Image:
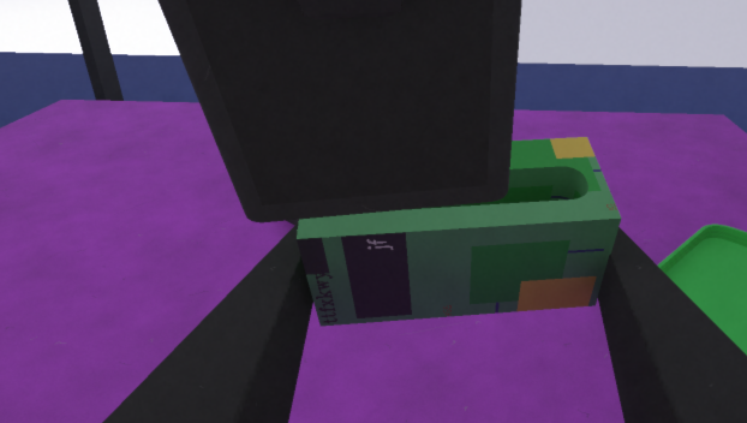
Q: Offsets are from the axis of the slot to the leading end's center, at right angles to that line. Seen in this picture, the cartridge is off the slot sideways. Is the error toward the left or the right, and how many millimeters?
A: Toward the left, 23.2 mm
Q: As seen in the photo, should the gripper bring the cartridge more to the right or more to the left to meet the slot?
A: It should bring it more to the right.
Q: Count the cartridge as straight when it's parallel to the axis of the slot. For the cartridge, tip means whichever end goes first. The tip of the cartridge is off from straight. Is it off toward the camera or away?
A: away
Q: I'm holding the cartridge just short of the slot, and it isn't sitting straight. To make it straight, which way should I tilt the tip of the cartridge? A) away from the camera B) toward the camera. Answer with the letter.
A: B
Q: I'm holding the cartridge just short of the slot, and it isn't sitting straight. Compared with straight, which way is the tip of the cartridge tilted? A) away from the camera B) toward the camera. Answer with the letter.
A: A
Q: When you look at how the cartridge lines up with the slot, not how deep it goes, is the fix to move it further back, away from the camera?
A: Yes
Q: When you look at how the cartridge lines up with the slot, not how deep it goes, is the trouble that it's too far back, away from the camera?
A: No
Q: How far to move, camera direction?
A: 24.5 mm away from the camera.
